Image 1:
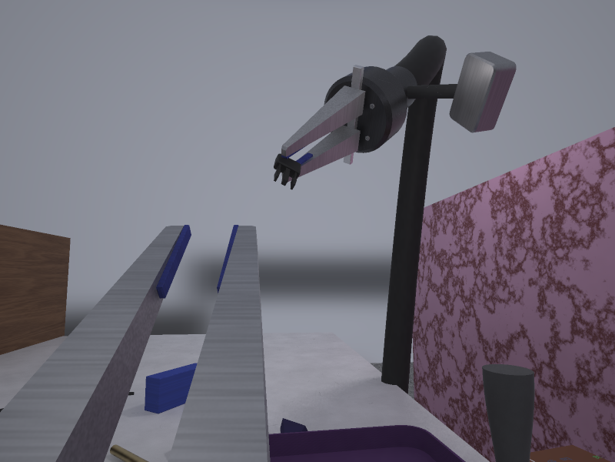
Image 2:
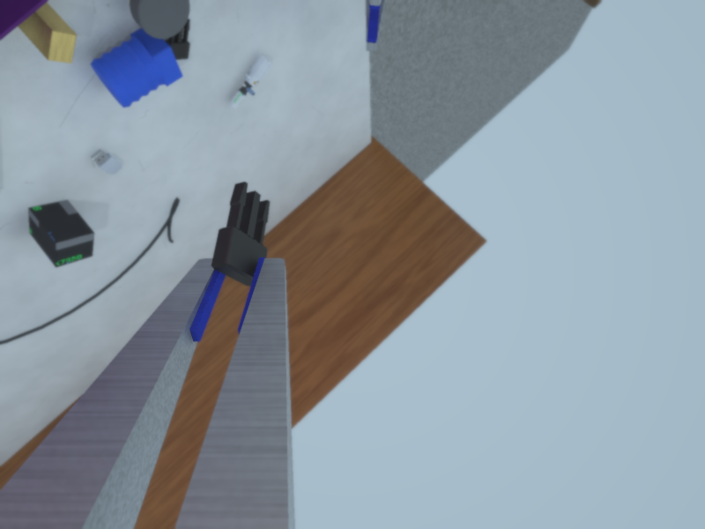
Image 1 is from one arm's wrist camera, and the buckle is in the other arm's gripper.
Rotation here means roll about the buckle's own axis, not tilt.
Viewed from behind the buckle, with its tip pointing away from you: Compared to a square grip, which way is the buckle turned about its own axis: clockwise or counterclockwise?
Counterclockwise
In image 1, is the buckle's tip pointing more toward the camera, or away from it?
Toward
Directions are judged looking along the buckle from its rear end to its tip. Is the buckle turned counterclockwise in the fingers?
Yes
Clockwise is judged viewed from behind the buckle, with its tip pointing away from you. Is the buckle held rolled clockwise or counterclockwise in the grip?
Counterclockwise
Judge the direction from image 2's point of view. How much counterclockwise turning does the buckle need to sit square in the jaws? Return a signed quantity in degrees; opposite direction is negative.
-26.9
